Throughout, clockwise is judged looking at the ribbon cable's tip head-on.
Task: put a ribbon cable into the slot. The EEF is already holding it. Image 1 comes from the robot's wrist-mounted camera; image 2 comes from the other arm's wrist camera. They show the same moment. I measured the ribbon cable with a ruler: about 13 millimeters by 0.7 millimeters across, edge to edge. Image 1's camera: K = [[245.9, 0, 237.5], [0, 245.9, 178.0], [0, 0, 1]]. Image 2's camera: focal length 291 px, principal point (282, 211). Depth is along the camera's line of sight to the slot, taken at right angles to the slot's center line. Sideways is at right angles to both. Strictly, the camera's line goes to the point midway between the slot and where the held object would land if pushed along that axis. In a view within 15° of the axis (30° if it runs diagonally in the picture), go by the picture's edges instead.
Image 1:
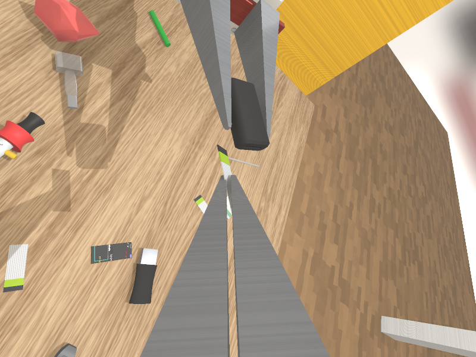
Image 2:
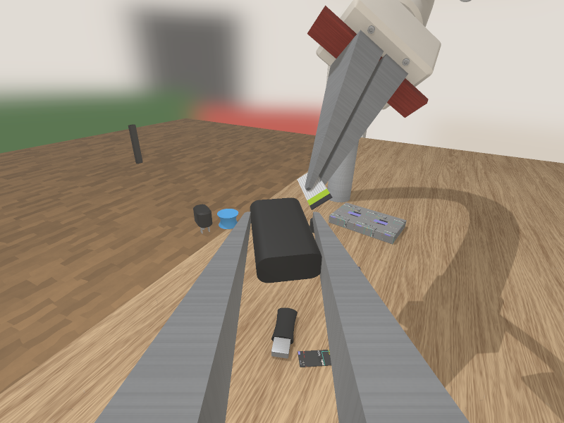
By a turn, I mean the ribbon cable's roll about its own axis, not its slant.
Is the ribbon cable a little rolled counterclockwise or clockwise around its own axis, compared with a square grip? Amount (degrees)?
clockwise, 22 degrees

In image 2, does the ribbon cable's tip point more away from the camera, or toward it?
toward
